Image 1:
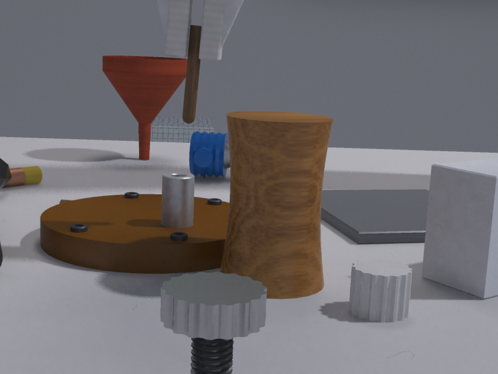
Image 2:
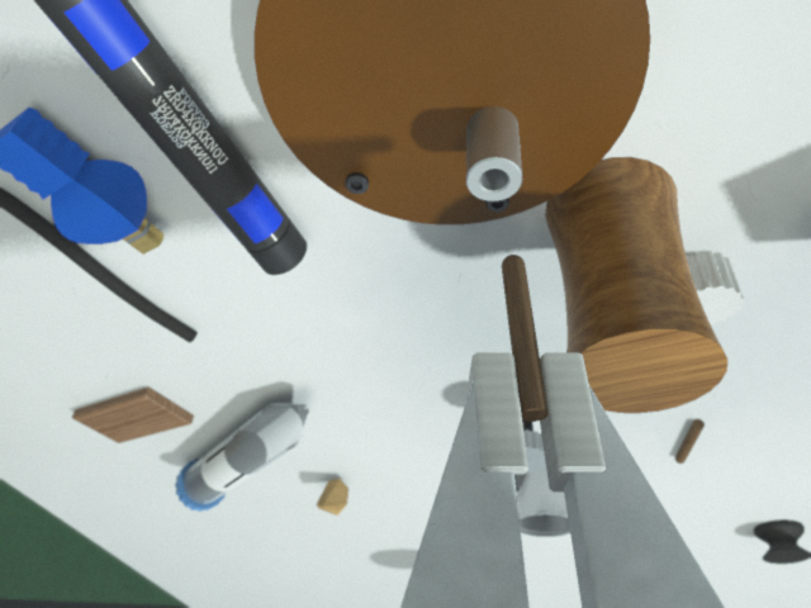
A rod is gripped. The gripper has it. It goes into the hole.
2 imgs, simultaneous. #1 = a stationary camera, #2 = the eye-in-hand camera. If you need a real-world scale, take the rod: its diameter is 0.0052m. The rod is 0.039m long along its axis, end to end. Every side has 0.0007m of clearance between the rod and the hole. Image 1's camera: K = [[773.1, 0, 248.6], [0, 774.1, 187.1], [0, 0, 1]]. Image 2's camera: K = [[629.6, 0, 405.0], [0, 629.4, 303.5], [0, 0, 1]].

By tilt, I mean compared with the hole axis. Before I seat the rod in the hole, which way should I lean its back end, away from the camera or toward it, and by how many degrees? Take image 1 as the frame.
Away from the camera, by 2 degrees.

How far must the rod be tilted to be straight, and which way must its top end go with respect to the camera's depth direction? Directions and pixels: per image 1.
2 degrees, top end away from the camera

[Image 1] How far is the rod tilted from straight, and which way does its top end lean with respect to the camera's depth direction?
2 degrees, top end toward the camera

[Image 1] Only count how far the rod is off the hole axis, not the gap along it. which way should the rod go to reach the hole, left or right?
left

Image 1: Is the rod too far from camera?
No

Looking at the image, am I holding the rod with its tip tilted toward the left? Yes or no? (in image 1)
Yes

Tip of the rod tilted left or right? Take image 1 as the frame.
Left

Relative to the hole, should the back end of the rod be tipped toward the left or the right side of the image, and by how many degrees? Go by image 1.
Toward the left side, 4 degrees
